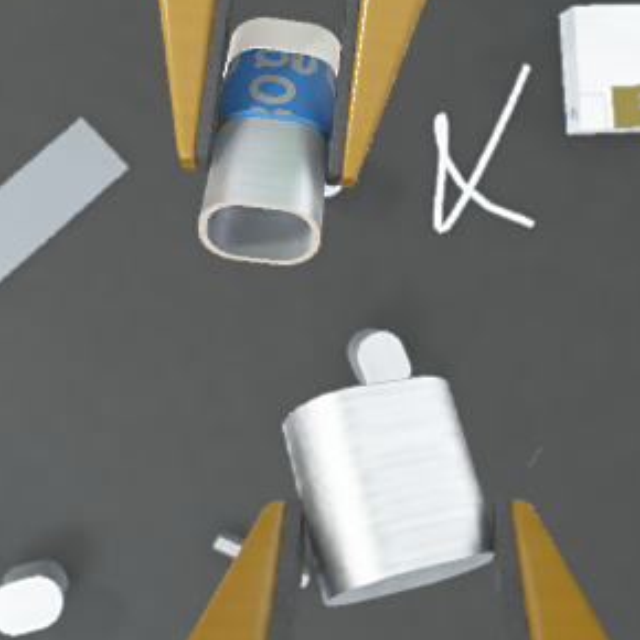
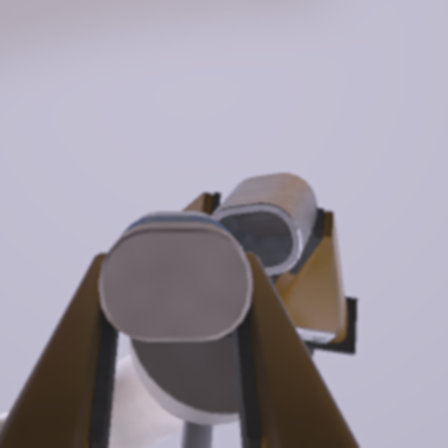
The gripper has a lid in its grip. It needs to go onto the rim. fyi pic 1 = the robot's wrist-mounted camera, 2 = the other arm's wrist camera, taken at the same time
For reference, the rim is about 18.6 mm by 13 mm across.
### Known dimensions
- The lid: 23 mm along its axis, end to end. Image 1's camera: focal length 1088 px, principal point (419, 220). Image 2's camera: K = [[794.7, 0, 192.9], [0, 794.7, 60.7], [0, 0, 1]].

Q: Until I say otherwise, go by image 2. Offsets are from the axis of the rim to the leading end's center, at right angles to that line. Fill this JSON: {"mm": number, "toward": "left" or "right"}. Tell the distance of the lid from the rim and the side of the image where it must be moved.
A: {"mm": 17.4, "toward": "left"}
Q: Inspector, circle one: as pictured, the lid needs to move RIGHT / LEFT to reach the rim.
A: Left
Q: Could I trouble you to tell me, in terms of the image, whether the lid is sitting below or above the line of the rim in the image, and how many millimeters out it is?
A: Below, 2.3 mm
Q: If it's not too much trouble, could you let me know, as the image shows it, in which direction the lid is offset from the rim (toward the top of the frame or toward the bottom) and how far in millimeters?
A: Toward the bottom of the frame, 2.3 mm
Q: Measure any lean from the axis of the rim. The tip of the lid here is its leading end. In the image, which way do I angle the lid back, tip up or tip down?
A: Tip up
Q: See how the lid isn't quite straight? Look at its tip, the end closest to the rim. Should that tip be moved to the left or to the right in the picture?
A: Right
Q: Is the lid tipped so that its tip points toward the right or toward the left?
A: Its tip points toward the left.
